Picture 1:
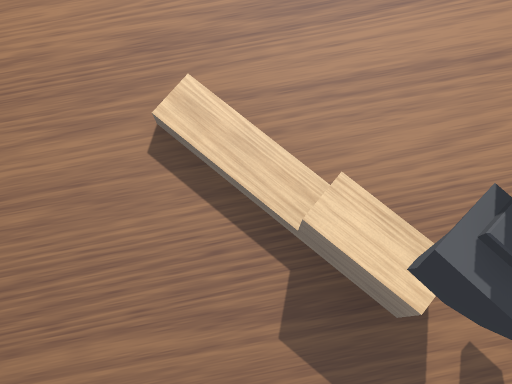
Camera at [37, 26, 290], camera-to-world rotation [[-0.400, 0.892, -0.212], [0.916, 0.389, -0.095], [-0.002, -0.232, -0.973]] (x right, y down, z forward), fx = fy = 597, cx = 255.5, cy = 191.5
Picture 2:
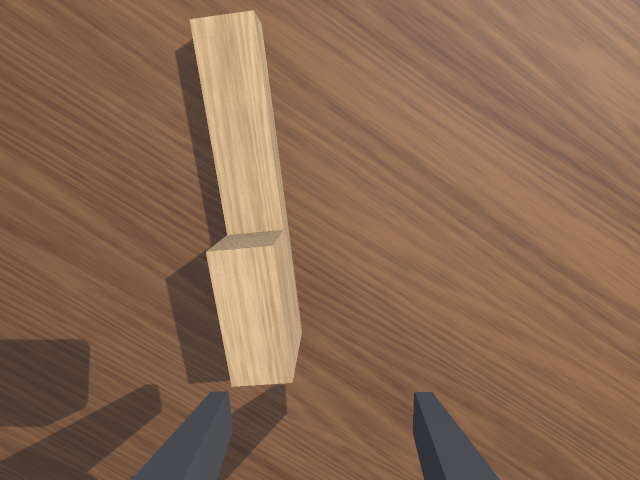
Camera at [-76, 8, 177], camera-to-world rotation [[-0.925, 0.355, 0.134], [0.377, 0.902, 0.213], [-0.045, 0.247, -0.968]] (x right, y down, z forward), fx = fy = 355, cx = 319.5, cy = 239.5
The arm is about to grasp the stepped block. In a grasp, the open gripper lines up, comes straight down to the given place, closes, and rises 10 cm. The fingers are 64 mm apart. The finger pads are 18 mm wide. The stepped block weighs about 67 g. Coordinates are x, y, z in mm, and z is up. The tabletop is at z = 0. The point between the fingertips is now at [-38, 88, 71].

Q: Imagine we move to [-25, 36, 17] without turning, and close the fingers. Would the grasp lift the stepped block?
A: Yes.
